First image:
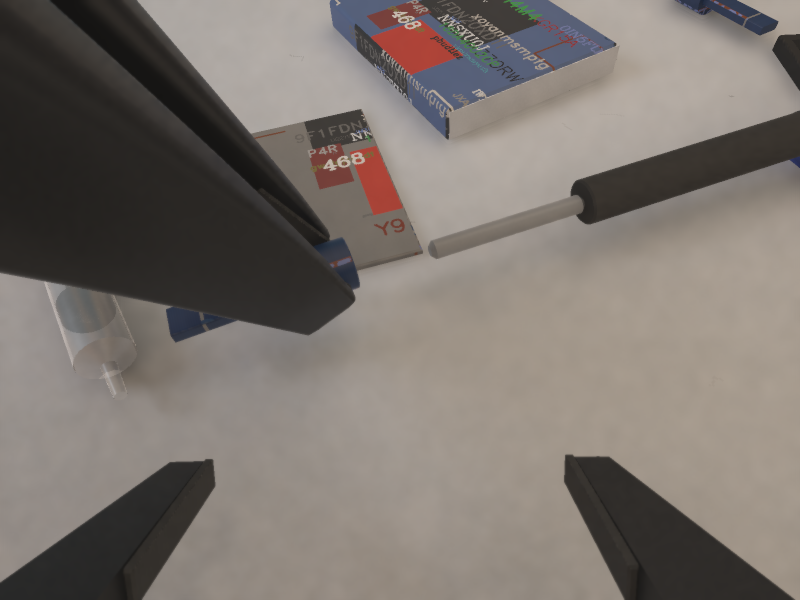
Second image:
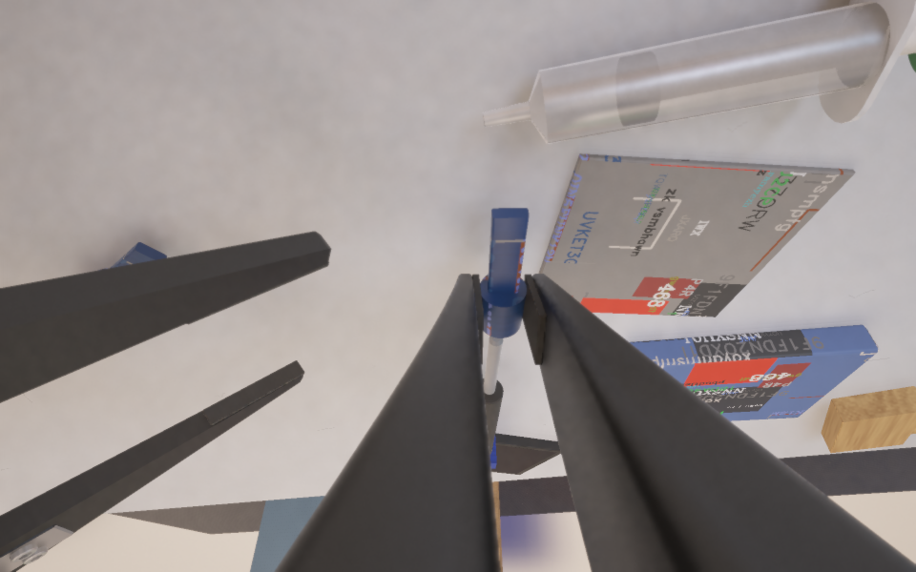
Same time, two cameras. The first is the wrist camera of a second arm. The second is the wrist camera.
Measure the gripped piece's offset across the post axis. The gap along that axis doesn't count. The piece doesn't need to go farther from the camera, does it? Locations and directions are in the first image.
Yes, it does.

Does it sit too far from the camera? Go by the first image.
No.

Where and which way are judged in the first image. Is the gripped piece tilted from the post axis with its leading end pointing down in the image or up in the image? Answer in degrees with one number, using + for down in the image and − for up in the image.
-2

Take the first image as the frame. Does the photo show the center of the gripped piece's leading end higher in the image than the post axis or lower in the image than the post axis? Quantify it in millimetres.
Higher, 3.6 mm
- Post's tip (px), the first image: [429, 251]
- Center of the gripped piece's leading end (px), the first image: [351, 262]
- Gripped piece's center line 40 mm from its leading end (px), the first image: [202, 314]
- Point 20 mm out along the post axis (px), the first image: [361, 272]
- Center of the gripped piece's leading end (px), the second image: [499, 320]
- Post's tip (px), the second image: [496, 338]
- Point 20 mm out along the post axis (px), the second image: [500, 309]
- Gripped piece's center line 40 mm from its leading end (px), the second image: [508, 235]
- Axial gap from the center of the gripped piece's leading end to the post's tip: 22.4 mm
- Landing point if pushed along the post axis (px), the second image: [495, 352]
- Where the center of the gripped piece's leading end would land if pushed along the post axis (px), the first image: [430, 237]

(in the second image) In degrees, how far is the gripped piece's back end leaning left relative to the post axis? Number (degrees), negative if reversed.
1
